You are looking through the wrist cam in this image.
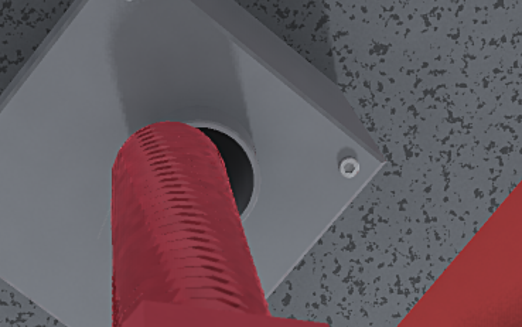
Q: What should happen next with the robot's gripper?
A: Swing the gripped fastener's tail end 2.7° left, pivoting on its tip. Move the gripped fastener 6 mm right and 6 mm down in the image. Then slide it straight in.
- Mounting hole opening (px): (198, 181)
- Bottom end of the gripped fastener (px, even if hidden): (168, 174)
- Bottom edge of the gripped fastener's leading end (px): (168, 223)
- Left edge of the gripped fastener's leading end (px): (116, 175)
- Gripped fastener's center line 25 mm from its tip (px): (174, 218)
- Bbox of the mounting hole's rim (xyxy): [143, 127, 254, 234]
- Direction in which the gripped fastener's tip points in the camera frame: [-0.07, -0.31, 0.95]
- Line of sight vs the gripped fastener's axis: 16.2°
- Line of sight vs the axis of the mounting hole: 15.0°
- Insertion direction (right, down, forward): [-0.03, -0.29, 0.96]
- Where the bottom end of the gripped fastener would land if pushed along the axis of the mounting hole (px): (168, 152)
